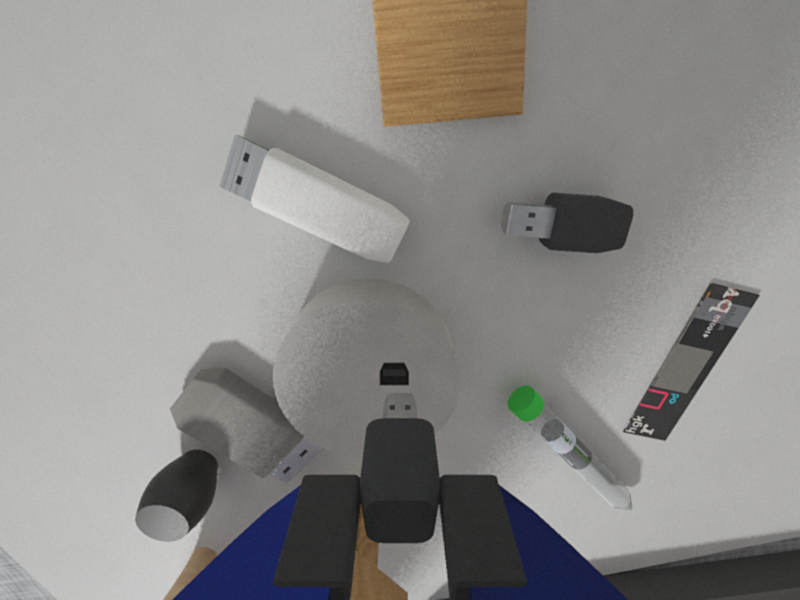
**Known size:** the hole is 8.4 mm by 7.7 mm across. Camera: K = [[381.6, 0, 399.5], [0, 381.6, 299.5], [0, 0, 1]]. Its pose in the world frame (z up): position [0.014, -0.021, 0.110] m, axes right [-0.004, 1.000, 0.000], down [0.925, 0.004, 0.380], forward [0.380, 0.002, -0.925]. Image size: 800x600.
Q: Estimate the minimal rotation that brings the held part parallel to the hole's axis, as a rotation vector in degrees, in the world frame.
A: [0, 0, 0]

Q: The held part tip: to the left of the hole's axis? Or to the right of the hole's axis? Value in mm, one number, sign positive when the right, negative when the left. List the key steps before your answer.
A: Leading end at (400, 404), hole at (394, 374)
Gap along the axis ≈ 16.3 mm
Pushed straight in, it lands at (400, 368)
Its miss has a component of 5.8 px to the right
Scale that way ≈ 3.51 px/mm
Offset = 5.8 / 3.51 = 1.7 mm
Answer: 1.7

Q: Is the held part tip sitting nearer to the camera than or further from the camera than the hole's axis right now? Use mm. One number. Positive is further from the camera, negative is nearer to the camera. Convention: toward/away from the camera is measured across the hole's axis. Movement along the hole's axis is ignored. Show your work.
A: Leading end at (400, 404), hole at (394, 374)
Gap along the axis ≈ 16.3 mm
Pushed straight in, it lands at (400, 368)
Its miss has a component of 5.8 px nearer to the camera
Scale that way ≈ 3.0 px/mm
Offset = 5.8 / 3.0 = 1.9 mm
Answer: -1.9

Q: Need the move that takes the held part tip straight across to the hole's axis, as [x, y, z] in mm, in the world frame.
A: [1.9, -1.7, 0.0]

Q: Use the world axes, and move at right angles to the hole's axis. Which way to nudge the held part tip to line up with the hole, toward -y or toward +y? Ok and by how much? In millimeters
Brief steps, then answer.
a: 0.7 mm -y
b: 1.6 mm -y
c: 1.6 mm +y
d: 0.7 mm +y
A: Move to the right ≈ -1.6 mm, along [0.01, 1.00, 0.00]
Move further from the camera ≈ 1.9 mm, along [1.00, -0.01, 0.00]
y: -1.6 × 1.0 + 1.9 × -0.01 = -1.6 mm
Answer: b

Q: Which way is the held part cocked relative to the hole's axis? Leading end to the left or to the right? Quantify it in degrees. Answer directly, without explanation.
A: 0°

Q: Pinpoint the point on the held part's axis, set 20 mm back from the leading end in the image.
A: (400, 469)

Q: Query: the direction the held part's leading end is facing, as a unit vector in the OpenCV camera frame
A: [0.00, -0.38, 0.92]

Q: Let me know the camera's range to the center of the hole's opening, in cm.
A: 11.1 cm

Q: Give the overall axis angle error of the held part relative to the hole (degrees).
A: 0
